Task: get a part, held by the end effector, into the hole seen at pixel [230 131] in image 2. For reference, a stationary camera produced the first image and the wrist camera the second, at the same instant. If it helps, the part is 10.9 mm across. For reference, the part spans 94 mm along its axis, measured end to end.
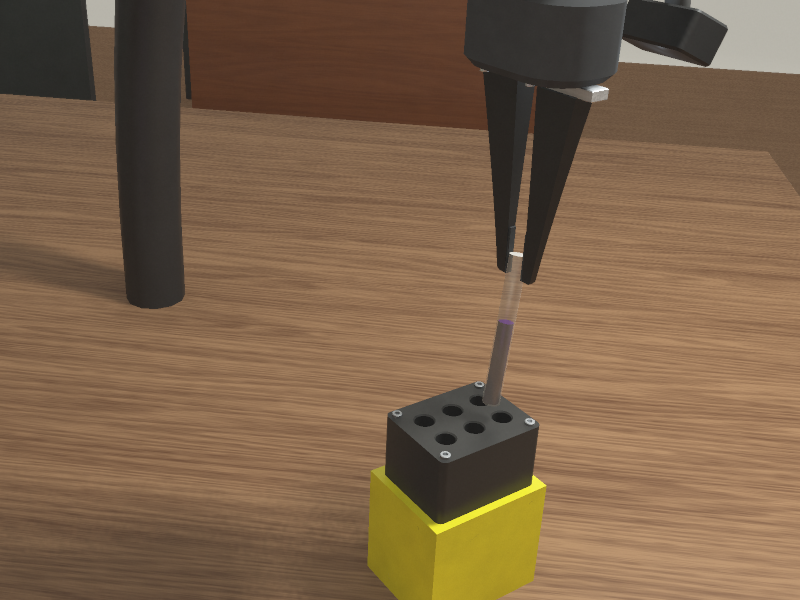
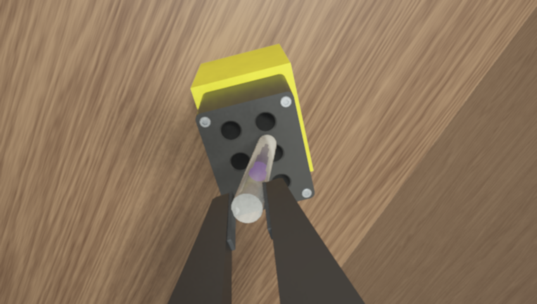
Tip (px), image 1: (490, 403)
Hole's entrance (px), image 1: (479, 400)
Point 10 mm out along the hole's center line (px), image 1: (480, 386)
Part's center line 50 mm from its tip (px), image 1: (505, 325)
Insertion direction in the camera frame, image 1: [-0.04, 0.89, 0.46]
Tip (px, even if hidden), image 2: (267, 143)
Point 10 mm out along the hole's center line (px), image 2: (230, 137)
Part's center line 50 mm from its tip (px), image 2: (258, 169)
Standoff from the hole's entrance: 11.7 mm
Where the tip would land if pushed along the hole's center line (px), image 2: (265, 135)
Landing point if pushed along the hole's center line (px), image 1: (489, 419)
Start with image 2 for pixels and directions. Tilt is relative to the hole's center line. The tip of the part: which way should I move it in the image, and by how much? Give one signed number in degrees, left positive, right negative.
8°
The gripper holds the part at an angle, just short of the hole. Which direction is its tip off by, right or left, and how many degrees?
Right, 8 degrees
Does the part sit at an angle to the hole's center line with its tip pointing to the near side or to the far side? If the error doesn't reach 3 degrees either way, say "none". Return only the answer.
Far side
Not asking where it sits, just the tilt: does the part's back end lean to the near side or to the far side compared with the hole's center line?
Near side
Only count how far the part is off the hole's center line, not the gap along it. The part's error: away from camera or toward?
Away from the camera.
